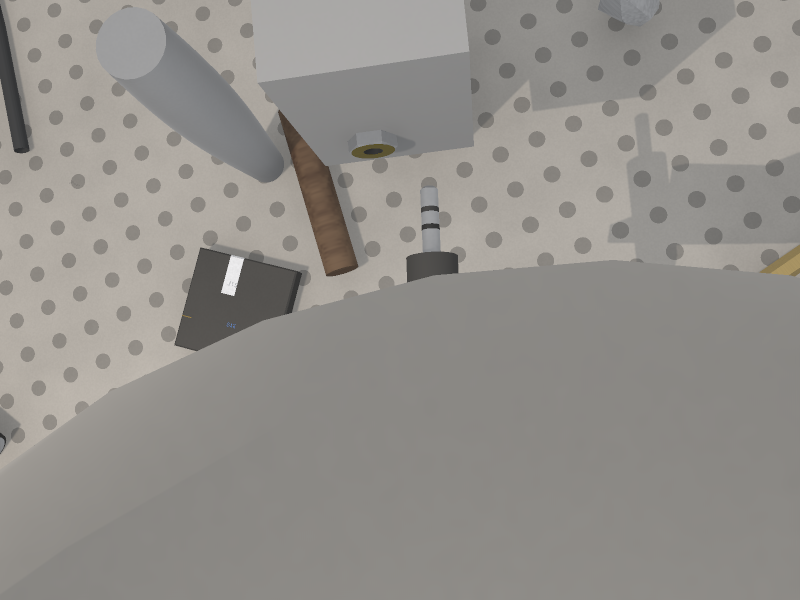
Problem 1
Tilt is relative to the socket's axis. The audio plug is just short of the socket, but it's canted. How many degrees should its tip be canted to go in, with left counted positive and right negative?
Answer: +3°

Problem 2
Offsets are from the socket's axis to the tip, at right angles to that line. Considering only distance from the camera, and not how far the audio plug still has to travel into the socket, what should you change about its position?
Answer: Move it farther from the camera

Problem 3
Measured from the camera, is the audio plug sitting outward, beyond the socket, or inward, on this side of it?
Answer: Inward

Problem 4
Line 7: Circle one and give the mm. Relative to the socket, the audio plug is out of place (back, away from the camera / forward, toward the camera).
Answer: Forward, toward the camera, 2.1 mm

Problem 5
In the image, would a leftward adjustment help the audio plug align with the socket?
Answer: Yes

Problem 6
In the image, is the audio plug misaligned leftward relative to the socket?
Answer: No
